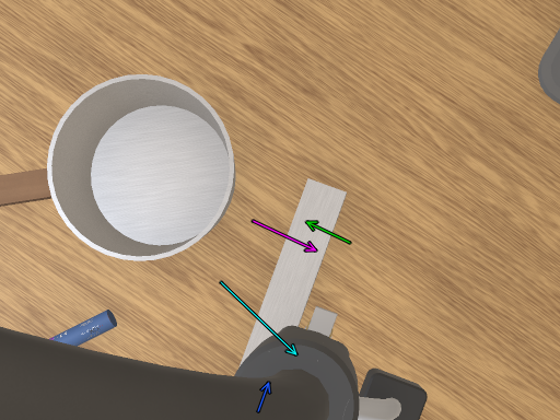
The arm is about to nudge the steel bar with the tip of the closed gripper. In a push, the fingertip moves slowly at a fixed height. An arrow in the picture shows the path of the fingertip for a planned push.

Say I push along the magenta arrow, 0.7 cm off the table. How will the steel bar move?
It slides, and turns clockwise by about 20° (seen from above).
